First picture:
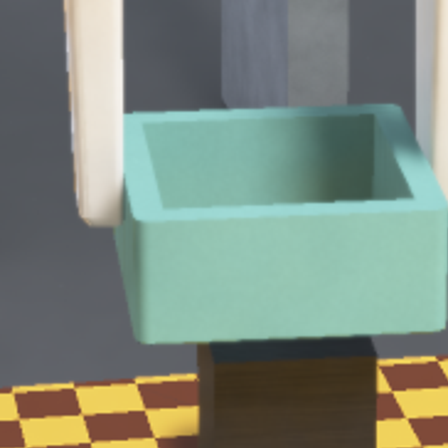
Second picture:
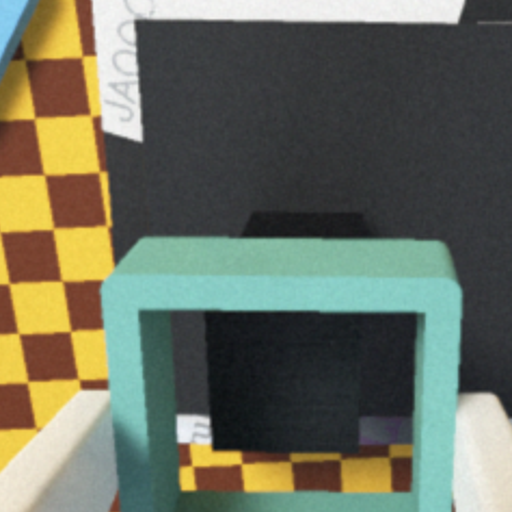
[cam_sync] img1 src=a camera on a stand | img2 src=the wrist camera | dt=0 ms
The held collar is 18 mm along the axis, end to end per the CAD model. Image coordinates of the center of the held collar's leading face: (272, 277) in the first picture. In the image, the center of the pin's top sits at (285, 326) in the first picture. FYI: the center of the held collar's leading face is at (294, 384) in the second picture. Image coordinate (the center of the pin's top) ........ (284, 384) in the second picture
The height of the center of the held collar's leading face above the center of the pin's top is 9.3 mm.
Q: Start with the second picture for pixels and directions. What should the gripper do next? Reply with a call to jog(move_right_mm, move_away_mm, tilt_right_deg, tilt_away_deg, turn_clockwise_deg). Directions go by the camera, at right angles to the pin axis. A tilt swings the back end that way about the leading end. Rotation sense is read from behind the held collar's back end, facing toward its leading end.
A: jog(-1.6, 4.2, 0, 0, 0)
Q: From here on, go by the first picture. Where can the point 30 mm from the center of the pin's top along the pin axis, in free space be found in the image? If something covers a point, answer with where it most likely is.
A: (285, 131)
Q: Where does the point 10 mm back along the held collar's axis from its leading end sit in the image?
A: (273, 212)
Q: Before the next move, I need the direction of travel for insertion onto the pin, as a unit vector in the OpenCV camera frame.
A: [0.01, 0.95, 0.32]
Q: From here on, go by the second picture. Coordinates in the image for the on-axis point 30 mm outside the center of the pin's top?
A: (265, 478)
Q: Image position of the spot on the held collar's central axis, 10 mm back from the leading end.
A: (289, 414)
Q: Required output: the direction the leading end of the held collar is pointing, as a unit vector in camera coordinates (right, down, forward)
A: [0.00, -0.35, 0.94]
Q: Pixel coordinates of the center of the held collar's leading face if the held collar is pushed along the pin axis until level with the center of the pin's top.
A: (299, 361)
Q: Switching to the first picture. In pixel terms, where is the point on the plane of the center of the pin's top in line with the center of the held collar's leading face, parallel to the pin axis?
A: (272, 337)
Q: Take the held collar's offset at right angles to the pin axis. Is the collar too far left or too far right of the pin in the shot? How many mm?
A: Left, 1.8 mm
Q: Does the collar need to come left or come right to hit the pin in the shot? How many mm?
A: Right, 1.8 mm
